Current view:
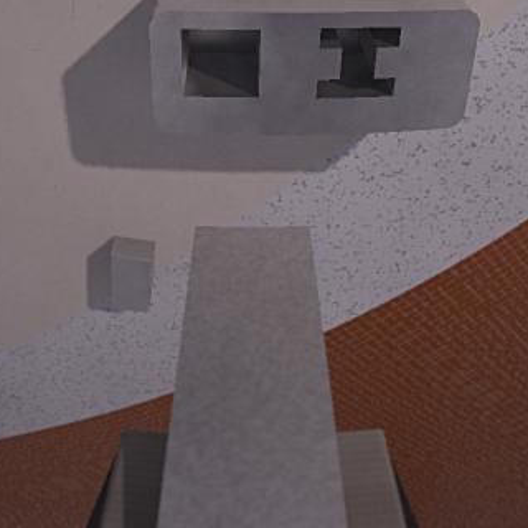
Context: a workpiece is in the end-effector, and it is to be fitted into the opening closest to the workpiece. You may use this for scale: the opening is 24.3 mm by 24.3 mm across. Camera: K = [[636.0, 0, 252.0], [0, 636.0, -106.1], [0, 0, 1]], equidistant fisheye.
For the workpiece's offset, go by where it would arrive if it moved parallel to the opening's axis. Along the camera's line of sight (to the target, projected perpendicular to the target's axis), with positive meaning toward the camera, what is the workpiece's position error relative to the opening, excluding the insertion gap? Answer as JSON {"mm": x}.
{"mm": -8}
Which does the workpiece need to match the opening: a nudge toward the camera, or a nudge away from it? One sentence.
It needs a nudge toward the camera.
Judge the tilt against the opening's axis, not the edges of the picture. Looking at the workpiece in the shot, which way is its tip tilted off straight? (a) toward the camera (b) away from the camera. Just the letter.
b
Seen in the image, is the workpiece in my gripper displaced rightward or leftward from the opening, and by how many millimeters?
Rightward, 8 mm
